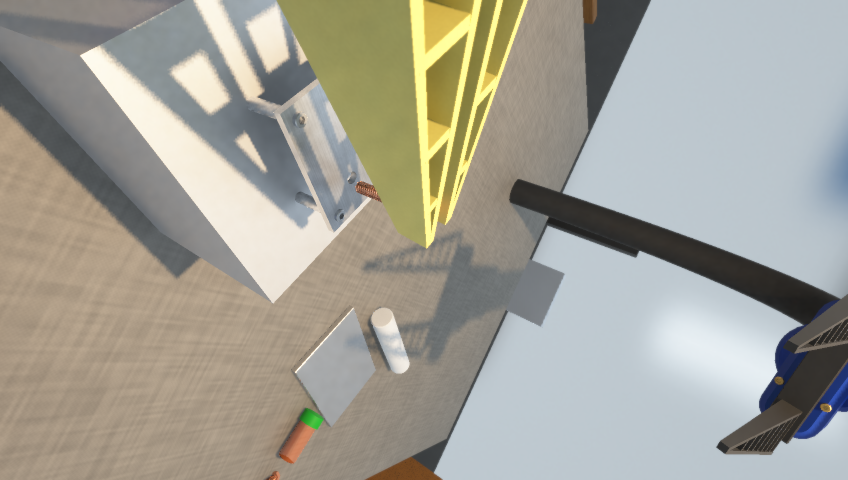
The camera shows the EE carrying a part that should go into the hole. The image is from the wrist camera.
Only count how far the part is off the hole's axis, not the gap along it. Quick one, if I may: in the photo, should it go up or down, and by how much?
Up, 2.2 mm
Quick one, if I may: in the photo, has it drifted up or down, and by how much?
Down, 2.2 mm
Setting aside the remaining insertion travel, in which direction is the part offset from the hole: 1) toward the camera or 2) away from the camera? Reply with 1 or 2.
1
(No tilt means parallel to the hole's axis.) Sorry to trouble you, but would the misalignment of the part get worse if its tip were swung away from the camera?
Yes
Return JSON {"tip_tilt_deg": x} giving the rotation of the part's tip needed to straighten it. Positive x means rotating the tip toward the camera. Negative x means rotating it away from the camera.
{"tip_tilt_deg": 7.8}
